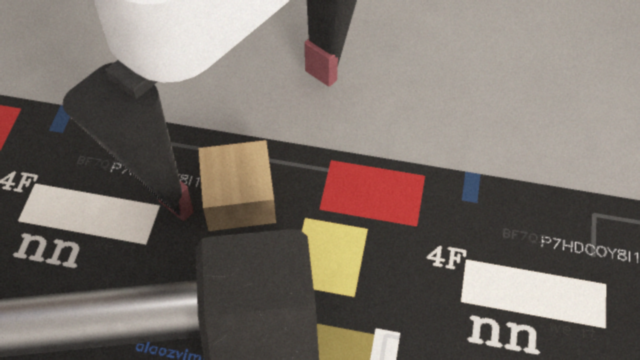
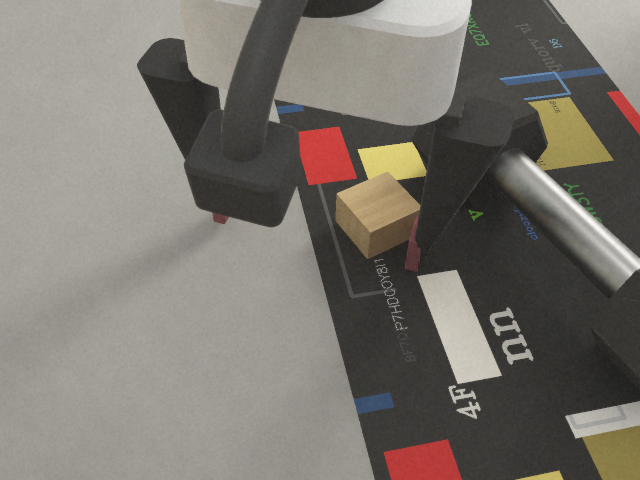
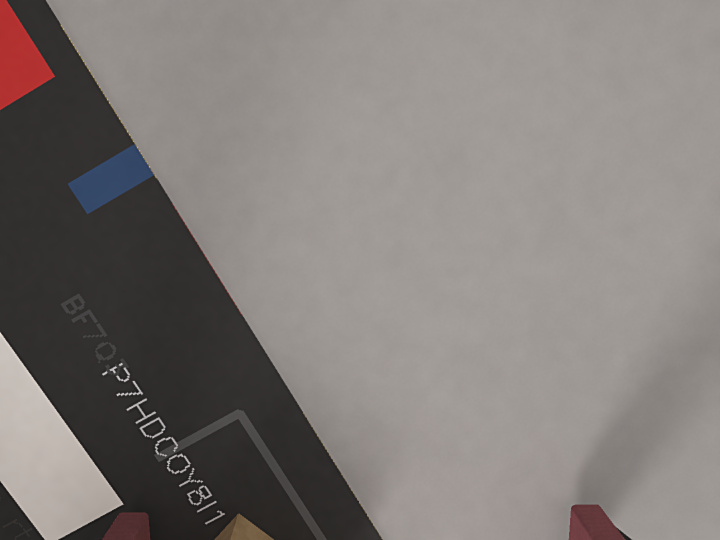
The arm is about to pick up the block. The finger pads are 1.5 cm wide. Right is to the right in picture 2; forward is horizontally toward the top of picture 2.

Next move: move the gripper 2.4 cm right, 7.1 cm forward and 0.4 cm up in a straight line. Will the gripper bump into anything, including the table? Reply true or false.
true
